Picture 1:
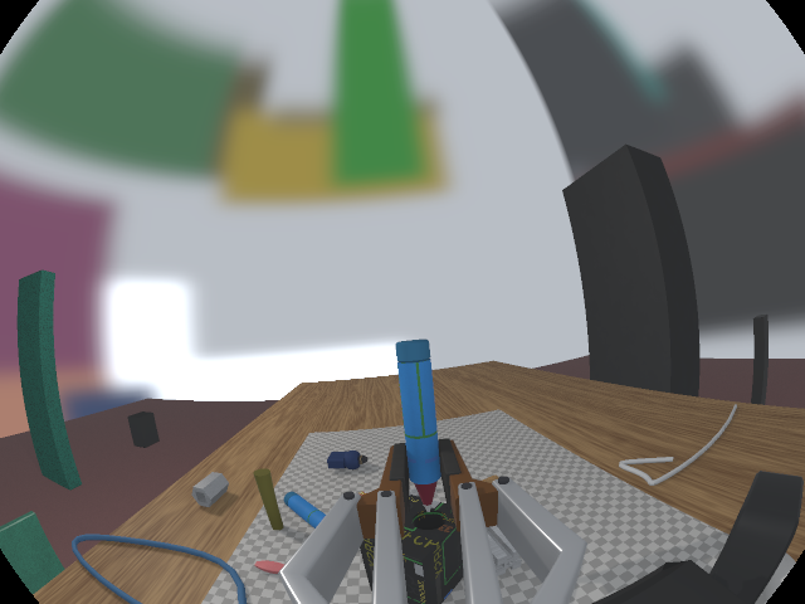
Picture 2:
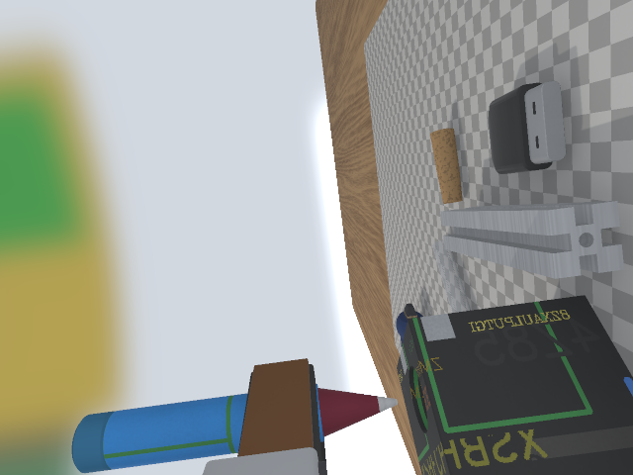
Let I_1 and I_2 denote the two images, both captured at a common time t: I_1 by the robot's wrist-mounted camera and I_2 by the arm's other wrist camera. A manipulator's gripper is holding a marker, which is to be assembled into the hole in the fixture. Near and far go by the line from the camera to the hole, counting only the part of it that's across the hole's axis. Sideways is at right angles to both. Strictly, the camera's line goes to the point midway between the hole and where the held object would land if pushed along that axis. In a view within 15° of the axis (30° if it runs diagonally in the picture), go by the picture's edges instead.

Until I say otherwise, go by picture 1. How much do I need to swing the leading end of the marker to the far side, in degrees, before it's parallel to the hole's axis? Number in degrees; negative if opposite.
0

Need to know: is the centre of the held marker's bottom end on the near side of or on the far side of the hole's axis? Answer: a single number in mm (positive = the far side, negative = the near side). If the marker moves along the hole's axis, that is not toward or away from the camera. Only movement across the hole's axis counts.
0

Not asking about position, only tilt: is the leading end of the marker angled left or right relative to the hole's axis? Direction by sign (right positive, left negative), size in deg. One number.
0

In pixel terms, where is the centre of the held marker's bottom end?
(428, 511)

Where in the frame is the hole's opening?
(429, 519)

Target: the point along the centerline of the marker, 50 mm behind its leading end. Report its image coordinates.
(421, 440)

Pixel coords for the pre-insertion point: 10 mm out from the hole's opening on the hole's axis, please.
(428, 507)

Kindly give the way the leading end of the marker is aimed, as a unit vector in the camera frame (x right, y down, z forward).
[0.10, 0.99, -0.09]

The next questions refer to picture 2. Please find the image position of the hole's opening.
(417, 398)

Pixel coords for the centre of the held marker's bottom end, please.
(397, 401)

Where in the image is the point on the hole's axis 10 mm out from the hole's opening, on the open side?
(388, 402)

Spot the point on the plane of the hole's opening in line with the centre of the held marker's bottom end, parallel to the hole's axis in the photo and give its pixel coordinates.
(417, 399)

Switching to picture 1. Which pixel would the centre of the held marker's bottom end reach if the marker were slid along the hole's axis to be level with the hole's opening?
(429, 519)
